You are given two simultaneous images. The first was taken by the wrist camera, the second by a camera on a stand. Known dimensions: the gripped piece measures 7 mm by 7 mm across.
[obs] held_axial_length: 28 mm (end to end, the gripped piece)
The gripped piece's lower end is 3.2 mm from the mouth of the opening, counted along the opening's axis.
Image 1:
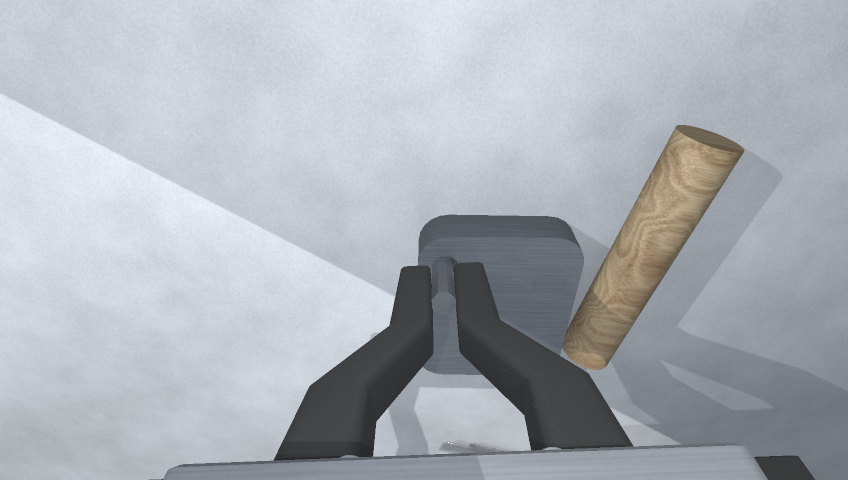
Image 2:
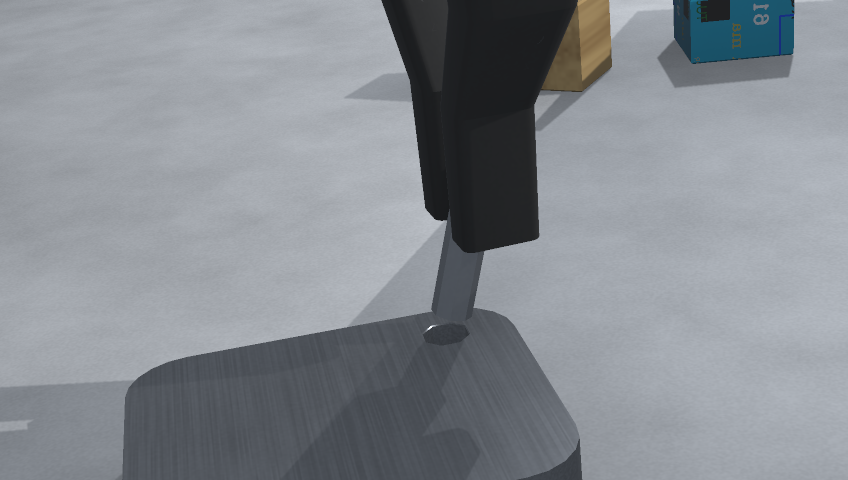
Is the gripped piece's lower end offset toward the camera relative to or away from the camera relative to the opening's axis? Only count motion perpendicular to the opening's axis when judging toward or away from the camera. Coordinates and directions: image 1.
toward
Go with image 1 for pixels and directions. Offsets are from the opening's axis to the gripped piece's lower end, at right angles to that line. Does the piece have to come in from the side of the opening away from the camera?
No
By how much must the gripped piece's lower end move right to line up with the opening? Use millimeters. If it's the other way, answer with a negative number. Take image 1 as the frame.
1.2
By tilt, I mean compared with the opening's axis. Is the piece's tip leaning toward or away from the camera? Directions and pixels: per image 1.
It's leaning away from the camera.
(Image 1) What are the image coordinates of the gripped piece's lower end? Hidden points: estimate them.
(442, 267)
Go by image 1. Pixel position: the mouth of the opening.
(445, 265)
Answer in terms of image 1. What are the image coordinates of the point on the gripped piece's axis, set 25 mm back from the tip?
(443, 298)
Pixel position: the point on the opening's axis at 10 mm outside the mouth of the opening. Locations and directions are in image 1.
(446, 283)
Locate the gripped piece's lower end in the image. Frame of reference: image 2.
(451, 313)
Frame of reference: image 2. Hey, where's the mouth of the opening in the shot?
(445, 333)
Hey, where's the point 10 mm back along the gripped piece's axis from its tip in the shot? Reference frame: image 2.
(460, 262)
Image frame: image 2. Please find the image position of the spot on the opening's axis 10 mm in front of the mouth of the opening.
(440, 284)
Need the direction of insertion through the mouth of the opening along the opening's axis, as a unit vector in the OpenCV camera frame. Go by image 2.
[0.10, 0.91, 0.39]
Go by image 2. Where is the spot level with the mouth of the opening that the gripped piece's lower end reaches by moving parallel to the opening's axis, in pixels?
(453, 328)
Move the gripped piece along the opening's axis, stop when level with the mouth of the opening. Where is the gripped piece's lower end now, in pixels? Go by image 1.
(442, 261)
